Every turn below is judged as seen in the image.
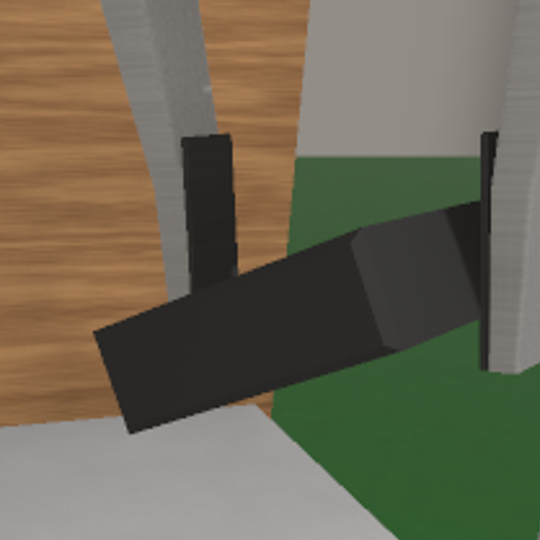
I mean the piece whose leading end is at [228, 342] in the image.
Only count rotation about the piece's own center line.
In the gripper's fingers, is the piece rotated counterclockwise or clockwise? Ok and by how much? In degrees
counterclockwise, 20°
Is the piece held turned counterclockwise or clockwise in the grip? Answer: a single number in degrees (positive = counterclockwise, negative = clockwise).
+20
